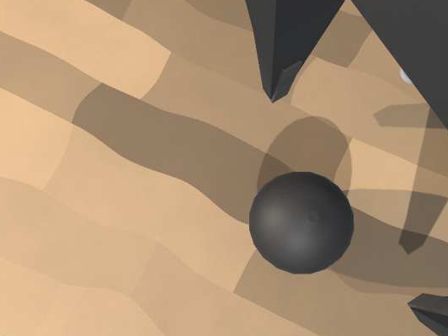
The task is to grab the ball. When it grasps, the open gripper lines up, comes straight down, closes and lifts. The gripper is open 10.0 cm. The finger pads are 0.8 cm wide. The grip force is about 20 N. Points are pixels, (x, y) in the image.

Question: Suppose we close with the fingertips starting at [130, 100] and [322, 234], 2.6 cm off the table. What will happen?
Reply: A finger hits the ball on the way in.
